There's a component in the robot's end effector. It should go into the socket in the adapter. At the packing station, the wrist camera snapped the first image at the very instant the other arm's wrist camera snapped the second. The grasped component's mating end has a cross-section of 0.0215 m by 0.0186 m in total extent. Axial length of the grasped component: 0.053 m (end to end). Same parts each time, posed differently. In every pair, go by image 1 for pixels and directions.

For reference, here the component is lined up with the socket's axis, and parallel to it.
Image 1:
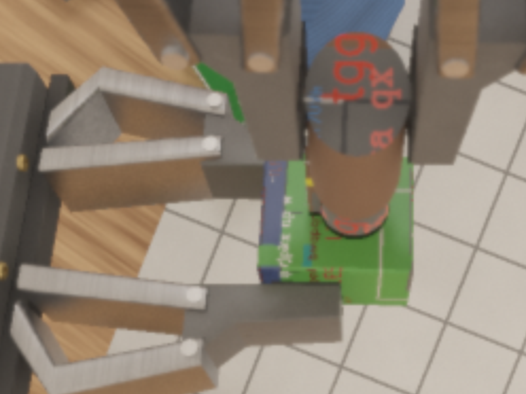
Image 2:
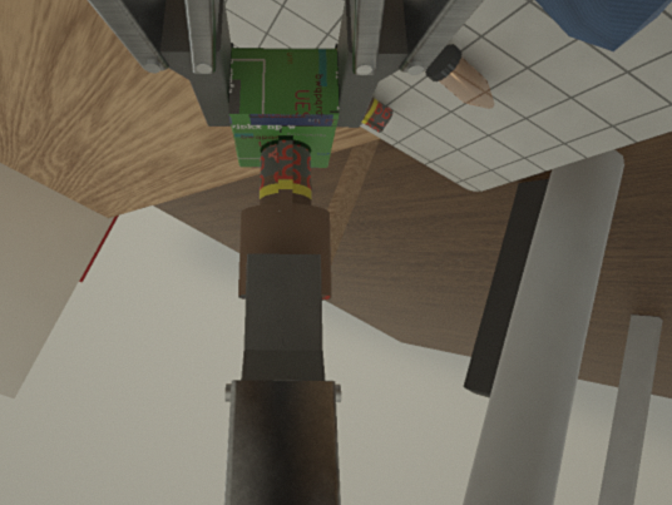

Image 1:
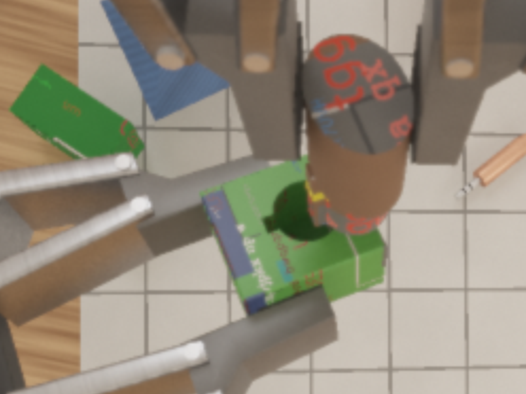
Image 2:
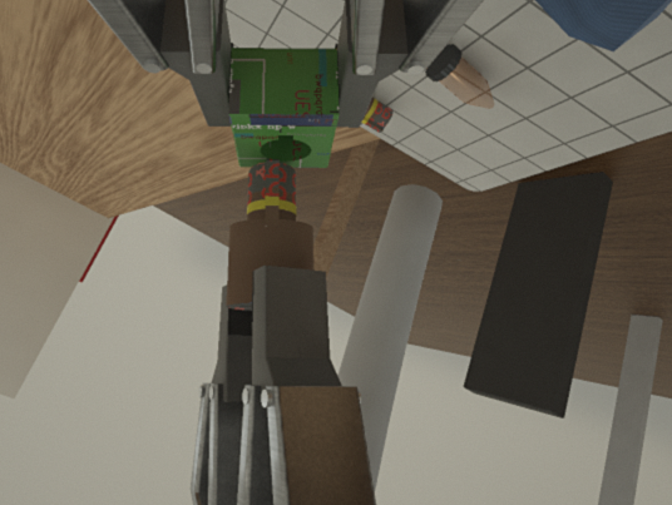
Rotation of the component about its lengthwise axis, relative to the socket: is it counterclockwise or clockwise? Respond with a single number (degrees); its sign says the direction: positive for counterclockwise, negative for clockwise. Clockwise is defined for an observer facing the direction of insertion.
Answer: -2
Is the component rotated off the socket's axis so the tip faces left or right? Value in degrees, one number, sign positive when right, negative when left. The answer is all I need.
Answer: 0
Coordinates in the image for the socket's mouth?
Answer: [306, 210]
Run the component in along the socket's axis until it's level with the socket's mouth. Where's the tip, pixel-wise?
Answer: [354, 210]
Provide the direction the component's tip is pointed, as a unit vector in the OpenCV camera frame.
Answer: [-0.01, 0.36, 0.93]
